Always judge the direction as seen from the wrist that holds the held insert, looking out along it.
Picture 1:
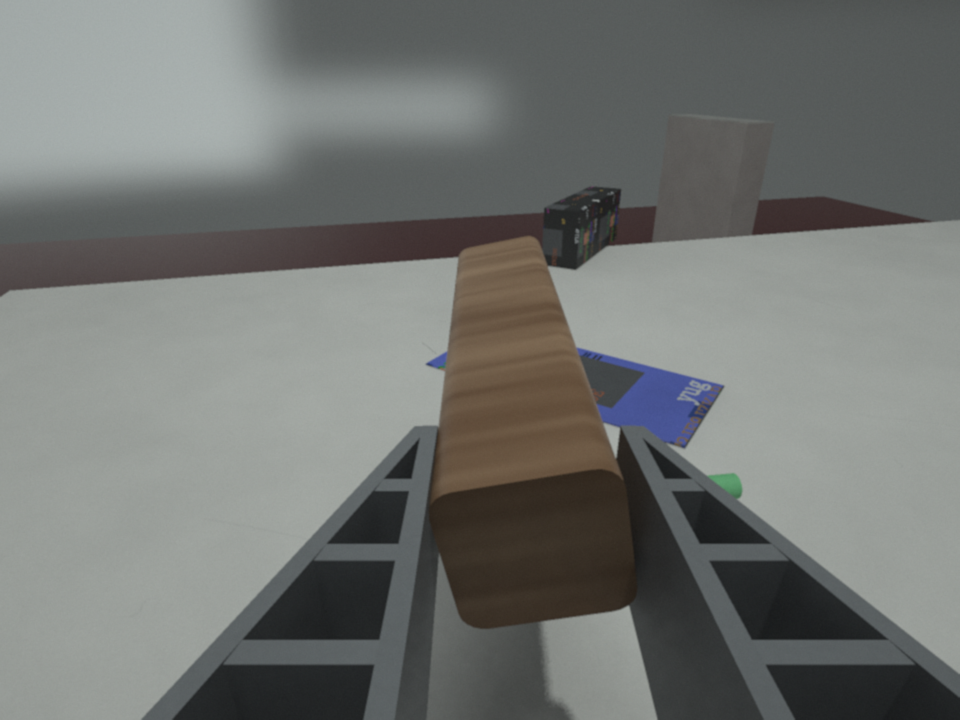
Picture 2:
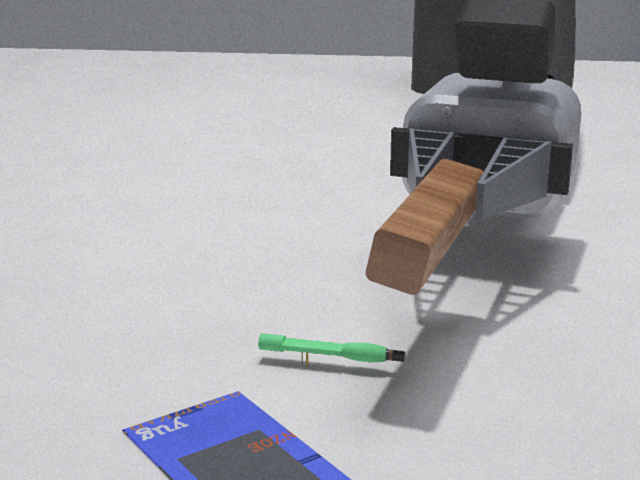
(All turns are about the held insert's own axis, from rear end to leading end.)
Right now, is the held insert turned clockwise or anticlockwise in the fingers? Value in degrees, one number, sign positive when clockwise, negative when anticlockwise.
-11
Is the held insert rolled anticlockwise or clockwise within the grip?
Anticlockwise
